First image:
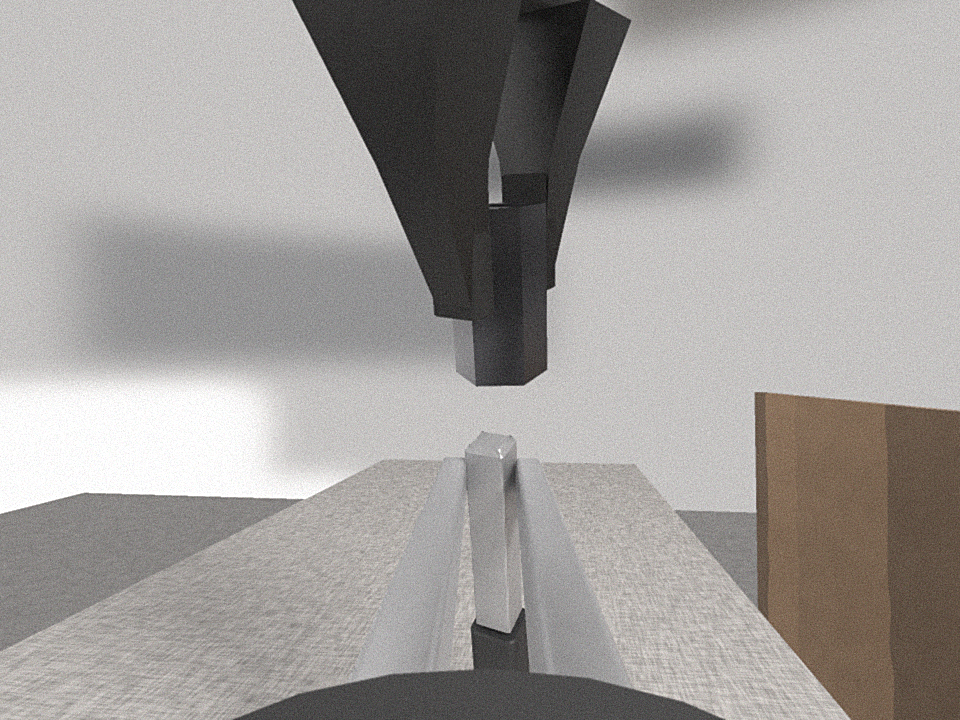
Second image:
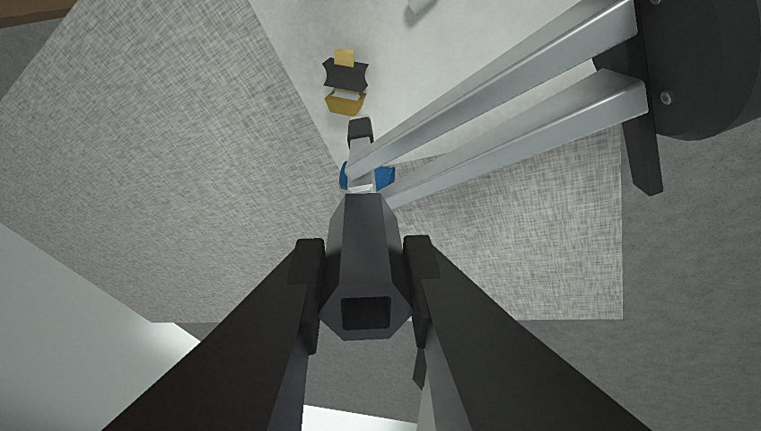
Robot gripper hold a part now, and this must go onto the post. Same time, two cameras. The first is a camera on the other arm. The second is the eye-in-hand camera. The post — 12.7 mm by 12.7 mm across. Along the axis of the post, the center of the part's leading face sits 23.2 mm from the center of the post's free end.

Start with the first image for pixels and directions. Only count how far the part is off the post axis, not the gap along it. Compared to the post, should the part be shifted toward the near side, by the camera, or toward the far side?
Toward the far side, 3 mm.
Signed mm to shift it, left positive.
4 mm
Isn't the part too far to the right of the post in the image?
Yes
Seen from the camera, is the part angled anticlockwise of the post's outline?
No
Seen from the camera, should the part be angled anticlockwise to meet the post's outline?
Yes
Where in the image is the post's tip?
(490, 439)
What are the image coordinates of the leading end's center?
(501, 371)
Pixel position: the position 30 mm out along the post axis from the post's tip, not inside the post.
(485, 346)
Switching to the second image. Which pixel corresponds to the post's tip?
(362, 199)
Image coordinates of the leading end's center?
(363, 218)
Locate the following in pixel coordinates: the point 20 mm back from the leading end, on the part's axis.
(364, 250)
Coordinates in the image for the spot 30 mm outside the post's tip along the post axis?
(363, 238)
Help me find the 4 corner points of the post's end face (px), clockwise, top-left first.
(349, 191), (371, 188), (375, 207), (354, 210)
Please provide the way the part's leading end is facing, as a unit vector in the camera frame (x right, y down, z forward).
[-0.07, -0.55, 0.83]
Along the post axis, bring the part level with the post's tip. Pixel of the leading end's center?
(362, 190)
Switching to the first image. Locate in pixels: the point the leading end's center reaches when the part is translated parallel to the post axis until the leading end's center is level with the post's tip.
(504, 443)
